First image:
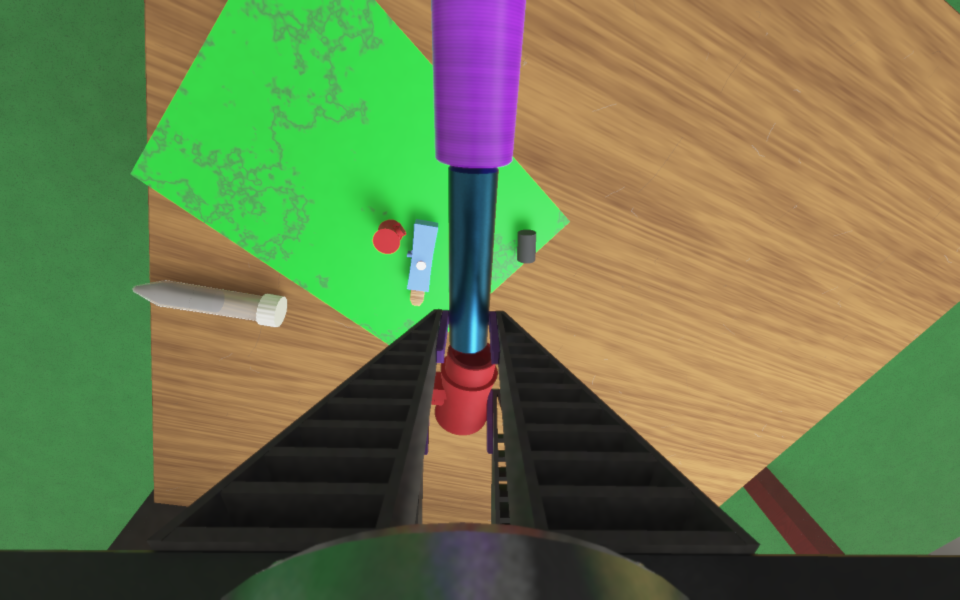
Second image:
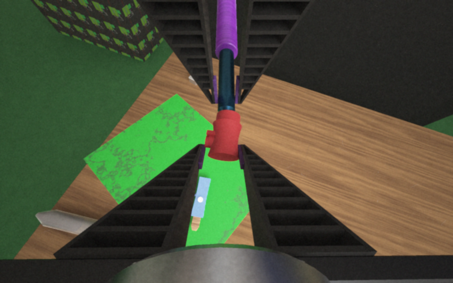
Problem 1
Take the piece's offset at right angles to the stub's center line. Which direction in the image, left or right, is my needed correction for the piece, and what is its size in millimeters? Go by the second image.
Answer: Left, 2 mm
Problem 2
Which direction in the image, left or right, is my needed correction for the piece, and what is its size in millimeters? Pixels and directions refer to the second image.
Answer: Left, 2 mm
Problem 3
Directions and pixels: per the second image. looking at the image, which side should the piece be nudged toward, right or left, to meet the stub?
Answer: left
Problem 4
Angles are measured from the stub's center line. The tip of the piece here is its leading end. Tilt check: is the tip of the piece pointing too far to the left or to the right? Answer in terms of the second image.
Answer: right
